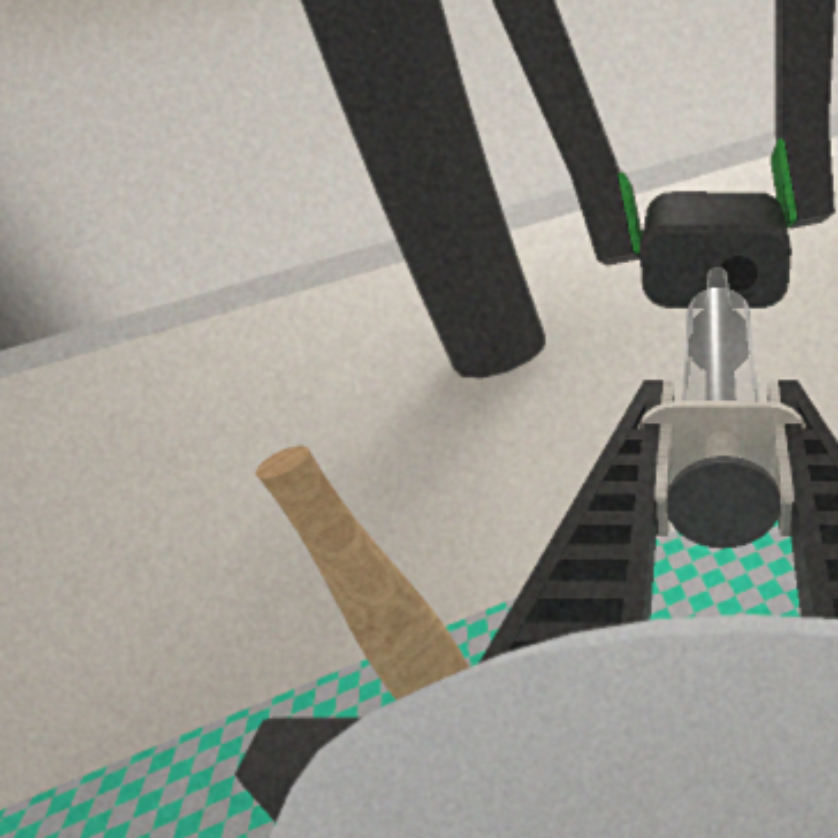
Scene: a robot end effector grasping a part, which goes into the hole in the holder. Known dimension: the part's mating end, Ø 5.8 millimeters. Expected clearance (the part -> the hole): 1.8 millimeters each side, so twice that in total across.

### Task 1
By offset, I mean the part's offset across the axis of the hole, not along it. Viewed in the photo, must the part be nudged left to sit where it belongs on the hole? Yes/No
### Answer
No
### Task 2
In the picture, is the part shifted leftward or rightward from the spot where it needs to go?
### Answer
It's shifted leftward.
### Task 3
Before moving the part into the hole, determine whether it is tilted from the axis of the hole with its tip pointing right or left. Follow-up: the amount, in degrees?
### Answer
0 deg
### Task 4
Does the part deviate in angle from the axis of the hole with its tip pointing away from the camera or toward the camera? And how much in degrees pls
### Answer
3 deg away
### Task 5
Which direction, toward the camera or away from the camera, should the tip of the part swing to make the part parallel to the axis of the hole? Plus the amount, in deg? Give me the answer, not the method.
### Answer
3 deg toward
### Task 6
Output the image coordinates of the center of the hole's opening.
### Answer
[738, 273]
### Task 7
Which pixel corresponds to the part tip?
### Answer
[717, 275]
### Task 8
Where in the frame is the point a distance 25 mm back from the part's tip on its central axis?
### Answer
[718, 323]
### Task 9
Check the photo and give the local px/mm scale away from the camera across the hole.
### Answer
3.8
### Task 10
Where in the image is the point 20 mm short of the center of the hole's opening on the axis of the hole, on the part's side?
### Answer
[741, 315]
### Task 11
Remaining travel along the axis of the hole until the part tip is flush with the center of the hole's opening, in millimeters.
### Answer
0 mm
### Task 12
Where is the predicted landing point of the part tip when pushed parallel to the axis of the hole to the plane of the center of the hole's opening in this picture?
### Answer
[717, 275]
